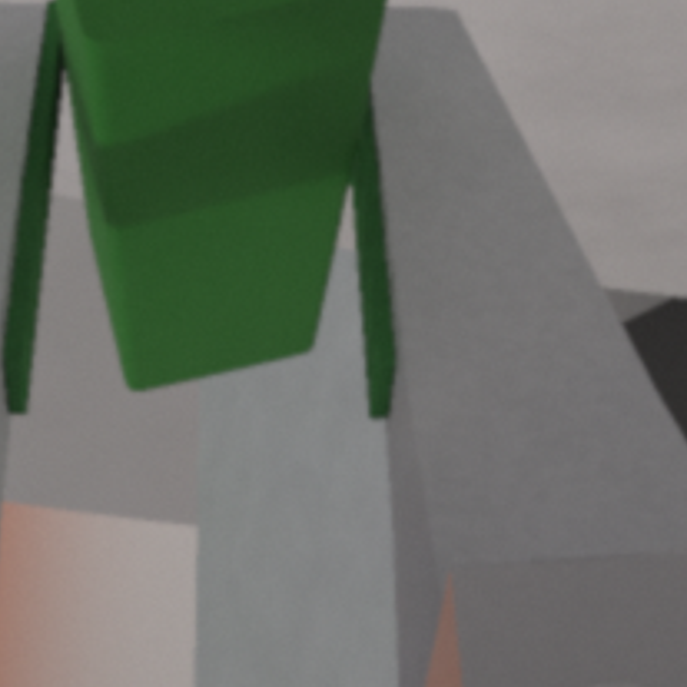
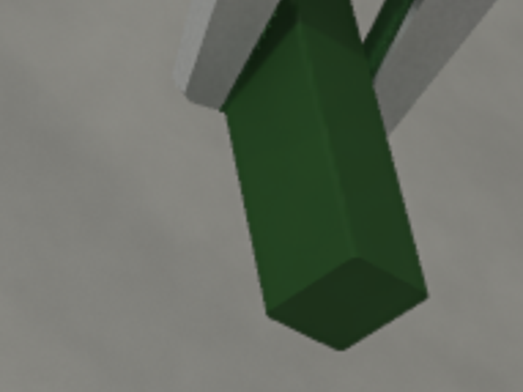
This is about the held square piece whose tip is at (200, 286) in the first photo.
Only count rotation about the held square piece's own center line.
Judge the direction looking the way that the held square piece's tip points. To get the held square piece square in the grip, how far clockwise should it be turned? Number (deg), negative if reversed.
14
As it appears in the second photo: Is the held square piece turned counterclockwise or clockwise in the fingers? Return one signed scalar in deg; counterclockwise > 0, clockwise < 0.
-14
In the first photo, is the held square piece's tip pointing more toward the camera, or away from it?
Away
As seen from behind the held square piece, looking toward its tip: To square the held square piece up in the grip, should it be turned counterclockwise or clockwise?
Clockwise
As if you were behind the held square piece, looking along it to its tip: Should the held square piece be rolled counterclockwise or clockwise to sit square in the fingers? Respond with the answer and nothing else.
Clockwise
